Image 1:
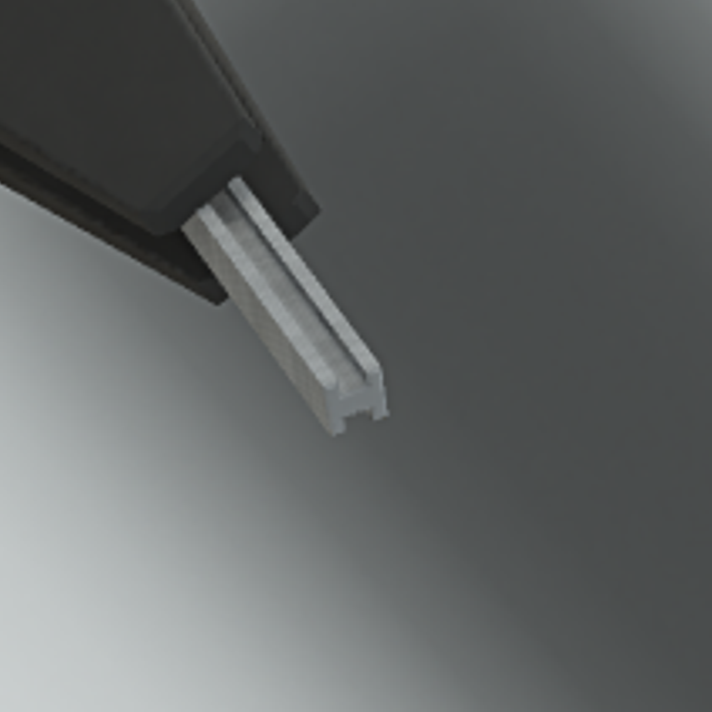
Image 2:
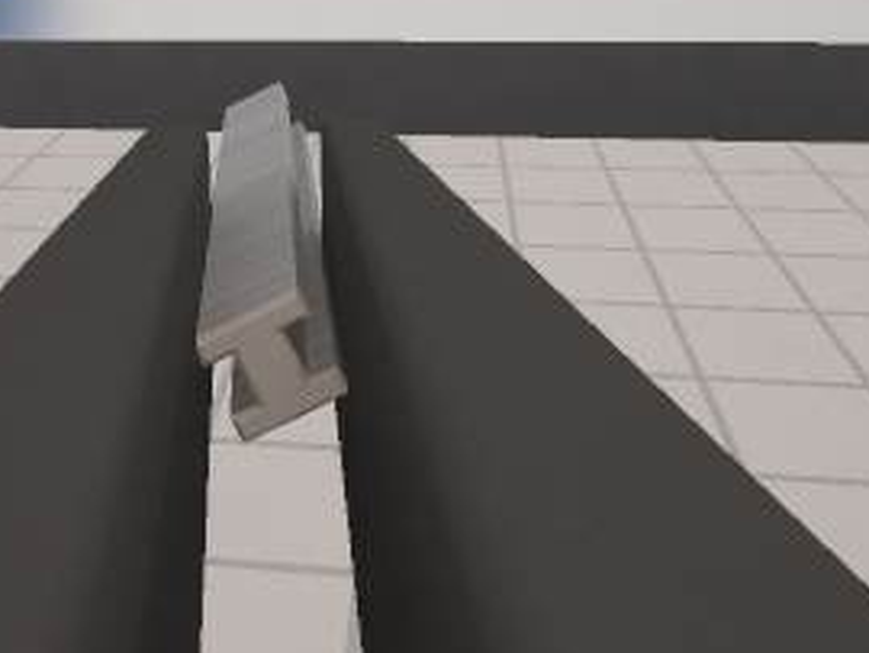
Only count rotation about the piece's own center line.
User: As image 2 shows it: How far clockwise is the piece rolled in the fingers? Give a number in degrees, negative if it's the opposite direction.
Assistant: -24.9
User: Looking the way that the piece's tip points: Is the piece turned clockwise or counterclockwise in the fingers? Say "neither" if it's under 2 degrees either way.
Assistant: counterclockwise
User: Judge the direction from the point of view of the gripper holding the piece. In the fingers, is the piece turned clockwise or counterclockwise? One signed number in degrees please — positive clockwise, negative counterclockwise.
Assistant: -24.9
